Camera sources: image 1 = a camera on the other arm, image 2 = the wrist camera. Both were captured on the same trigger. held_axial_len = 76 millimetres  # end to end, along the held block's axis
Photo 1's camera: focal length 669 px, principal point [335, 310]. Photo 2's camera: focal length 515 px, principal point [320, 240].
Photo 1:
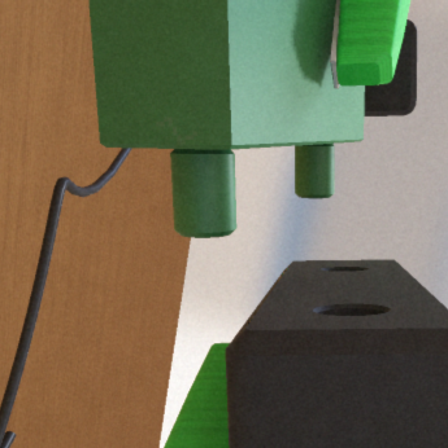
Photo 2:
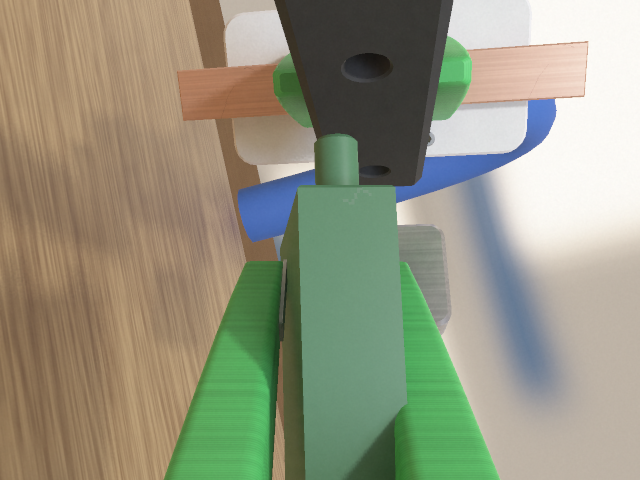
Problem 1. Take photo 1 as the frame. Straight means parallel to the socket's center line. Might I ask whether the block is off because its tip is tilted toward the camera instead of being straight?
No
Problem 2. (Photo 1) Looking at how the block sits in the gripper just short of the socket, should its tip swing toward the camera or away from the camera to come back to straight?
Its tip should swing 6° toward the camera.
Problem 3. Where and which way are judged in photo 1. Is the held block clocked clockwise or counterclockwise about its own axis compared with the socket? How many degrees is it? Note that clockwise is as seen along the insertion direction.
clockwise, 14°
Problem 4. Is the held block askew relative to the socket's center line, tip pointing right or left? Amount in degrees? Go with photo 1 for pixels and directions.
left, 1°
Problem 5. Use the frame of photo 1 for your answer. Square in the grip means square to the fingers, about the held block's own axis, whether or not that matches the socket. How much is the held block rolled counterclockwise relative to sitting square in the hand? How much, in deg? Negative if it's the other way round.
-6
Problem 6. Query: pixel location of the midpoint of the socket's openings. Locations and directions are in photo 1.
[347, 284]
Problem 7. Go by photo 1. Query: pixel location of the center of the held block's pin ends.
[272, 211]
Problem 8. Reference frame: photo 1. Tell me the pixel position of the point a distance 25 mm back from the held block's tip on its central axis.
[269, 7]
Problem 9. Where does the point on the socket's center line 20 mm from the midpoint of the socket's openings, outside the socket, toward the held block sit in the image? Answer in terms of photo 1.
[346, 129]
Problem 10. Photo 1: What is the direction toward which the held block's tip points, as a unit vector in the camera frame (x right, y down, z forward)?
[-0.01, 0.97, 0.26]
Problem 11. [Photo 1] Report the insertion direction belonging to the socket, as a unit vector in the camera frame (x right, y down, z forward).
[0.01, 0.99, 0.16]
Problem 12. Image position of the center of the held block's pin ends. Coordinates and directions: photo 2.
[319, 178]
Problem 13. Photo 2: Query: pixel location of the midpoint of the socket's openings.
[371, 130]
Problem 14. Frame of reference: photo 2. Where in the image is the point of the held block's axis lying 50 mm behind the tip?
[328, 460]
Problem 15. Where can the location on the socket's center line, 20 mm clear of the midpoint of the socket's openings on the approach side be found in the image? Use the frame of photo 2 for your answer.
[373, 232]
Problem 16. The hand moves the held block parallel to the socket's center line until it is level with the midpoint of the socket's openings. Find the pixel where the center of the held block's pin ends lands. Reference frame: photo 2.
[319, 130]
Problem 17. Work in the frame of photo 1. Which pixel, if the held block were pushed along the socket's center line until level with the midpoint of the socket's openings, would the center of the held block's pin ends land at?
[274, 284]
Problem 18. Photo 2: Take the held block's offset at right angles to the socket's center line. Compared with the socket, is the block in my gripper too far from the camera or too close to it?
It's too close to the camera.
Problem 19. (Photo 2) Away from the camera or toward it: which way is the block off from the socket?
toward
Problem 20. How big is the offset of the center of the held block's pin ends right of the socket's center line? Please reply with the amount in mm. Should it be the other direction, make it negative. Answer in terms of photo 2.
-10
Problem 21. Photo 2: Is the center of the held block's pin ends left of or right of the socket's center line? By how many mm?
left, 10 mm
